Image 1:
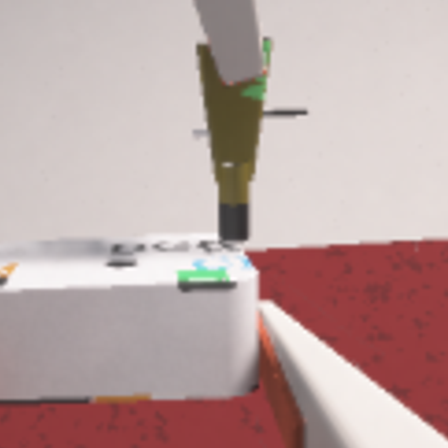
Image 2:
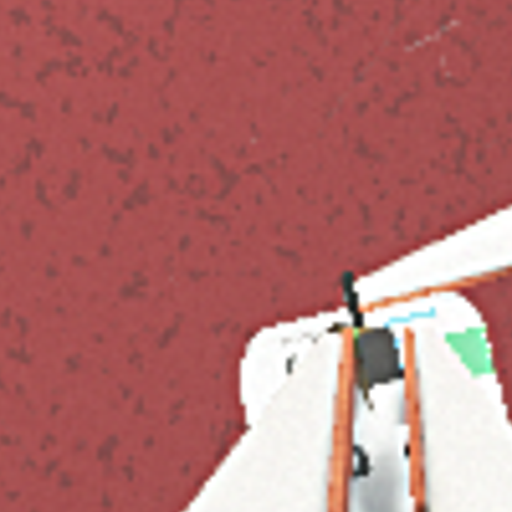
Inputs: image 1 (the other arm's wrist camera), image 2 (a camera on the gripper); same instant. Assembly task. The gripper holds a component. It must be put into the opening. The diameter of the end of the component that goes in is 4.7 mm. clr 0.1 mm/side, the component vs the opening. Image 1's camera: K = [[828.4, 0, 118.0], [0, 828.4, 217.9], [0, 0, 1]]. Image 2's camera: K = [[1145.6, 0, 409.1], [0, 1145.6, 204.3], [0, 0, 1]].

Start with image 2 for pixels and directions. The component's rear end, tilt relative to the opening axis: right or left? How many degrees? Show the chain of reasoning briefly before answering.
Tip at (340, 339)
20 mm back along its center line: (369, 363)
If it were straight, that would be at (346, 370)
The difference has a component of 23.0 px right
At about 8.93 px/mm, that's 23.0 / 8.93 = 2.6 mm
Its rear end leans asin(2.6 / 20) = 7° that way, so its tip points left
Answer: right, 7°
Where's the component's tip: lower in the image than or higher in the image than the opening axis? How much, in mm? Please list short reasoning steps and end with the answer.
Tip at (340, 339), opening at (423, 448)
Gap along the axis ≈ 1.7 mm
Pushed straight in, it lands at (339, 337)
Its miss has a component of 112.9 px up in the image
Scale that way ≈ 7.54 px/mm
Offset = 112.9 / 7.54 = 15.0 mm
Answer: higher, 15.0 mm
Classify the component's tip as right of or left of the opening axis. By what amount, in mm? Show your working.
Tip at (340, 339), opening at (423, 448)
Gap along the axis ≈ 1.7 mm
Pushed straight in, it lands at (339, 337)
Its miss has a component of 83.3 px left
Scale that way ≈ 7.6 px/mm
Offset = 83.3 / 7.6 = 11.0 mm
Answer: left, 11.0 mm
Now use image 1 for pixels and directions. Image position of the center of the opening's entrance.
(121, 263)
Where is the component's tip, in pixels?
(234, 238)
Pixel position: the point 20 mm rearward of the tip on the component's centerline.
(233, 106)
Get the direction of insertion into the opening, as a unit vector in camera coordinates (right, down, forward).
[0.04, 0.99, 0.16]
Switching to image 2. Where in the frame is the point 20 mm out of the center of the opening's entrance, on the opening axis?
(441, 494)
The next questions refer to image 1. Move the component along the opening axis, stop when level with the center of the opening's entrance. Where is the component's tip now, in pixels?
(234, 249)
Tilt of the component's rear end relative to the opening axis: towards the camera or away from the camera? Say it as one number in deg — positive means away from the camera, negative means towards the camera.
-8
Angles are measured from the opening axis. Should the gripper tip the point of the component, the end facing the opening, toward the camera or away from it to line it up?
Toward the camera
